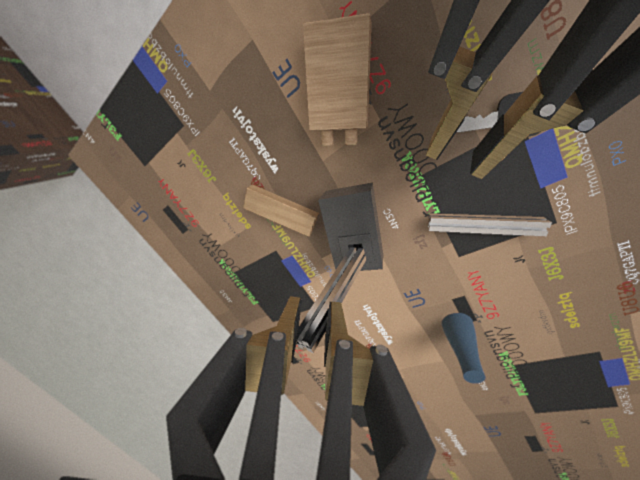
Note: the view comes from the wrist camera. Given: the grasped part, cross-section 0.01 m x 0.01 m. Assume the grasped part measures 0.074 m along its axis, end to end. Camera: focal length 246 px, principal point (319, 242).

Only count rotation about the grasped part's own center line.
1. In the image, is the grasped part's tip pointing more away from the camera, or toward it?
away

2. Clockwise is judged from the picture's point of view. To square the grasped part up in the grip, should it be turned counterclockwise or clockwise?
clockwise

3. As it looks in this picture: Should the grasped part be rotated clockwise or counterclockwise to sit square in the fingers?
clockwise
